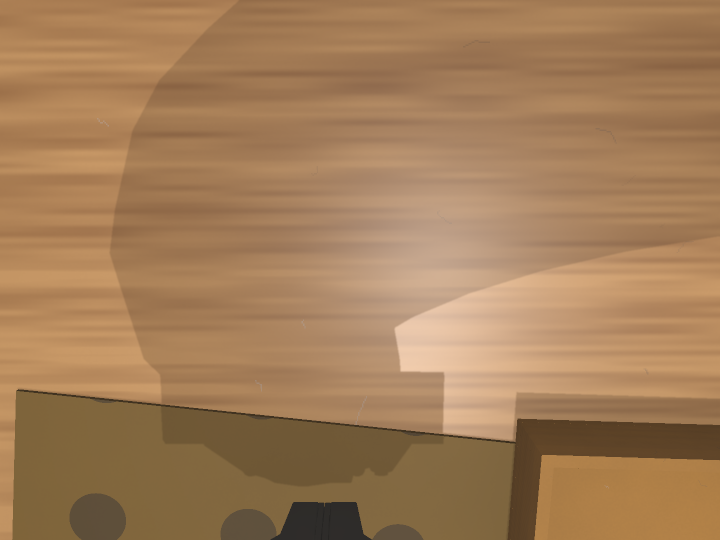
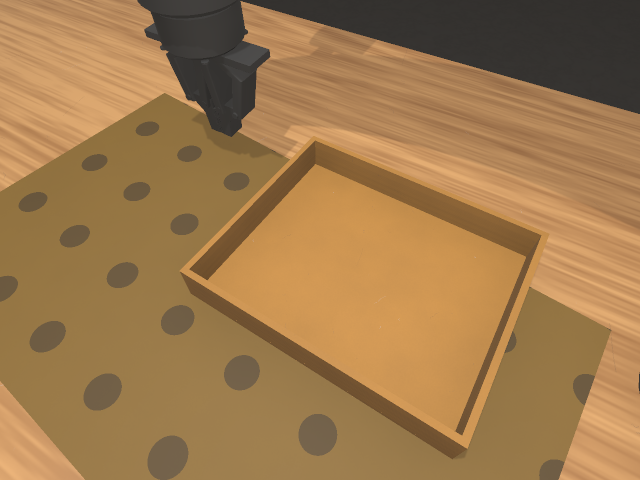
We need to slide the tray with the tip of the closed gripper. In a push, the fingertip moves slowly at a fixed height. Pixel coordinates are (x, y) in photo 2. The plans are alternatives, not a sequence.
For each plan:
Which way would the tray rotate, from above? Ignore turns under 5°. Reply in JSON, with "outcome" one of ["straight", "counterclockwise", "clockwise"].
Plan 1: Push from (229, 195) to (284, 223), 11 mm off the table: {"outcome": "straight"}
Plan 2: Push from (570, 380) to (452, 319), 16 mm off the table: {"outcome": "straight"}
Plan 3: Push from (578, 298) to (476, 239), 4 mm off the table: {"outcome": "counterclockwise"}
